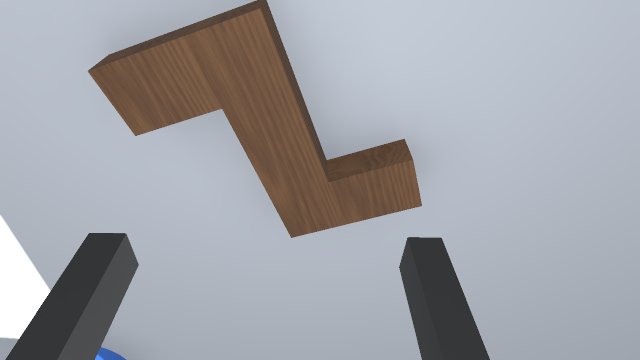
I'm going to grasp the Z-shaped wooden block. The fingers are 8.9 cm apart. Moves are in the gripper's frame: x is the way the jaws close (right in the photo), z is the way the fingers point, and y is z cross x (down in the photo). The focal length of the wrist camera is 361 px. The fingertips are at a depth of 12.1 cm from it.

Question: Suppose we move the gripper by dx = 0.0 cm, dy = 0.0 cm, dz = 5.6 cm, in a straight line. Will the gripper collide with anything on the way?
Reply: Yes

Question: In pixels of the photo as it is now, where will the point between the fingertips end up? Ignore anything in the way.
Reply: (280, 154)
